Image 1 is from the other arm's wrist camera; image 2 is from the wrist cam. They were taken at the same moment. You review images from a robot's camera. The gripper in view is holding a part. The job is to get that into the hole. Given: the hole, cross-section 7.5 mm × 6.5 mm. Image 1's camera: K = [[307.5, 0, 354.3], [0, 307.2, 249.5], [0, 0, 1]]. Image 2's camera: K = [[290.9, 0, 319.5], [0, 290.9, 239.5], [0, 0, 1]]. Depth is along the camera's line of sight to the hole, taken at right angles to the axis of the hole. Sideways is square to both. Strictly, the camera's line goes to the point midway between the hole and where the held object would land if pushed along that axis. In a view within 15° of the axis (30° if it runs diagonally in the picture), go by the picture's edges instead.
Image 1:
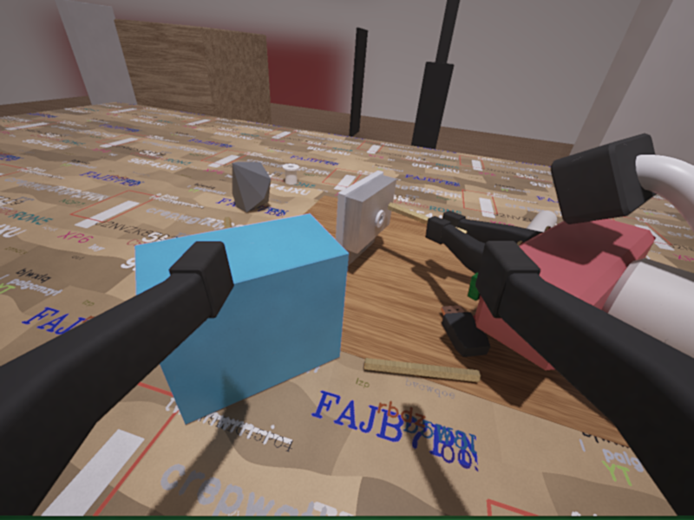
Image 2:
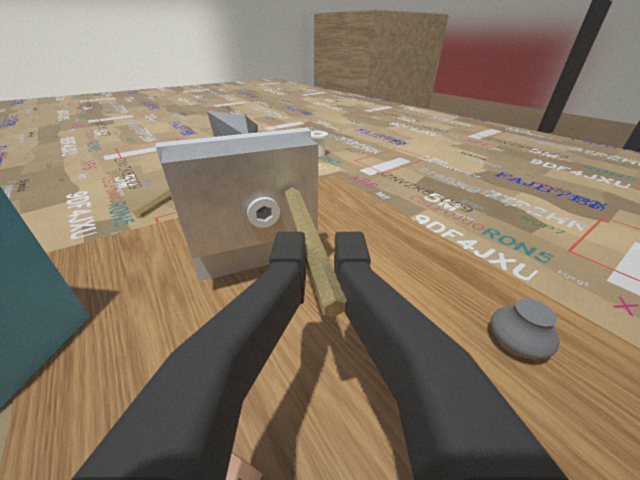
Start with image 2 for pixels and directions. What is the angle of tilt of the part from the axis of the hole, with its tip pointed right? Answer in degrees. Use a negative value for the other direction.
+7

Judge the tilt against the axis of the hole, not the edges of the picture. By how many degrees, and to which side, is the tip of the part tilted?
7° to the right
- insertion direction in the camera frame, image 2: [-0.38, -0.54, 0.75]
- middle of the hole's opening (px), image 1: (381, 219)
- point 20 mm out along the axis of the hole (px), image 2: (276, 239)
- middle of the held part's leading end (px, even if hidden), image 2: (292, 194)
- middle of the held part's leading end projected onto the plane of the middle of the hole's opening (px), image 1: (388, 205)

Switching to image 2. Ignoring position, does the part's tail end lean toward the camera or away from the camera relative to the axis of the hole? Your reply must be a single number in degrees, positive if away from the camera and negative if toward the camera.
-3

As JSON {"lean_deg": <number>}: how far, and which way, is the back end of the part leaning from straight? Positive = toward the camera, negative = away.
{"lean_deg": 3}
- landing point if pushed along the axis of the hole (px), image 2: (291, 193)
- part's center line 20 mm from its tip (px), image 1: (411, 214)
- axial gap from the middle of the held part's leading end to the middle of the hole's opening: 0.5 mm
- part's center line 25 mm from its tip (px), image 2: (303, 225)

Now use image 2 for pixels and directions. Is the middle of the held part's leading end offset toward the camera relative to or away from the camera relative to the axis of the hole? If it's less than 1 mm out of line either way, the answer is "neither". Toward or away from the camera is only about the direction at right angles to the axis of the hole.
toward

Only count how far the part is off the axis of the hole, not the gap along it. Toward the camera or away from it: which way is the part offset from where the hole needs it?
Toward
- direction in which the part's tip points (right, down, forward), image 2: [-0.24, -0.56, 0.79]
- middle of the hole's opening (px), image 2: (264, 213)
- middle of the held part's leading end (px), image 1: (389, 206)

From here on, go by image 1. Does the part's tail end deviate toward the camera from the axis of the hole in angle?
yes

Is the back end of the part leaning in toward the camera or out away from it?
toward

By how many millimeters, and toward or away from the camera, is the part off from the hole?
7.9 mm away from the camera.
